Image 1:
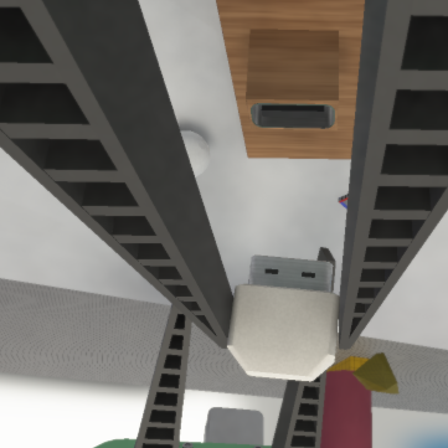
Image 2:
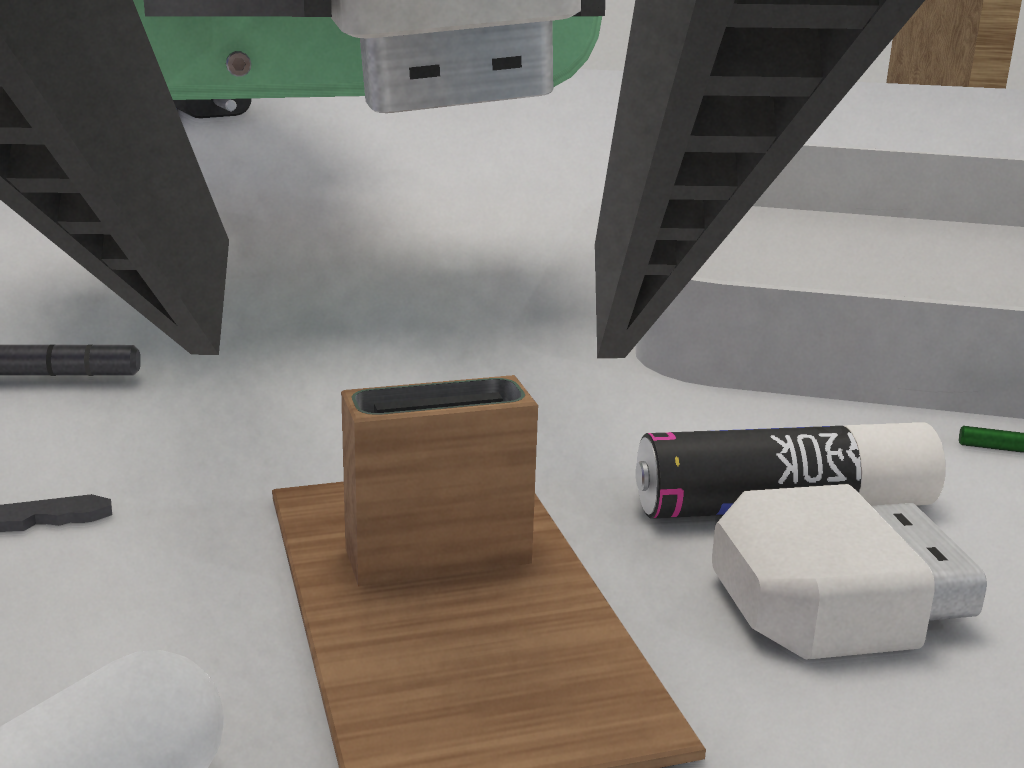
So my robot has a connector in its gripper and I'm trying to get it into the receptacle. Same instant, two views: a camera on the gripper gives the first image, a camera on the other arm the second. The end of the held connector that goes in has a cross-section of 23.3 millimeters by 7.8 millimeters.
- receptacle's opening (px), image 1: [293, 116]
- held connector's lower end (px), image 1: [292, 263]
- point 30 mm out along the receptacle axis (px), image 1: [290, 203]
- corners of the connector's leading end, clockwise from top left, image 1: [250, 253], [333, 261], [332, 272], [254, 264]
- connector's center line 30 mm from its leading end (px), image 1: [280, 365]
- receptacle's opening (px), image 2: [439, 395]
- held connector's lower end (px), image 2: [459, 96]
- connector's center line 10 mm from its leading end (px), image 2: [455, 14]
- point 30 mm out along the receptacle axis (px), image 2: [440, 192]
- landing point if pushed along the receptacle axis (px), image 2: [456, 418]
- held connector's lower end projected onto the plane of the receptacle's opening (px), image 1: [295, 136]

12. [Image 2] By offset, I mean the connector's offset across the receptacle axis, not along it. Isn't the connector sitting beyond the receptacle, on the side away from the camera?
No

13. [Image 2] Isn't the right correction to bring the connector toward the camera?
No

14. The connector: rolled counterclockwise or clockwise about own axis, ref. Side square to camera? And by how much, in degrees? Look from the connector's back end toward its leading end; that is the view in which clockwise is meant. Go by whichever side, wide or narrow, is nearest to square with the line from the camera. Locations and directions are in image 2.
counterclockwise, 14 degrees

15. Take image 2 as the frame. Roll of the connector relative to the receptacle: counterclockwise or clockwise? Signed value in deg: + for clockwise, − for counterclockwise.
0

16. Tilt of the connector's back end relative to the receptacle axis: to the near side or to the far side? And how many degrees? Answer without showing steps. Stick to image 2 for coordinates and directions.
near side, 6 degrees

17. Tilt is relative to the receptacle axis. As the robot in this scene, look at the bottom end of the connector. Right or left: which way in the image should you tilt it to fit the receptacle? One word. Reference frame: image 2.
left

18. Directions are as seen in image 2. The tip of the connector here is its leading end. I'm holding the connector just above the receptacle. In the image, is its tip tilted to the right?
Yes

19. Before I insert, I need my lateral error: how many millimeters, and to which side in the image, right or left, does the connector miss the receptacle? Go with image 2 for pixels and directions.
2.4 mm, right

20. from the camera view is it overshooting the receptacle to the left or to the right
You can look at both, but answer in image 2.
to the right

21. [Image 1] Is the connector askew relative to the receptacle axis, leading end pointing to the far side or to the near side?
near side

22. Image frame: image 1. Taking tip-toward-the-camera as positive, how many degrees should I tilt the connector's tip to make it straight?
-5 degrees
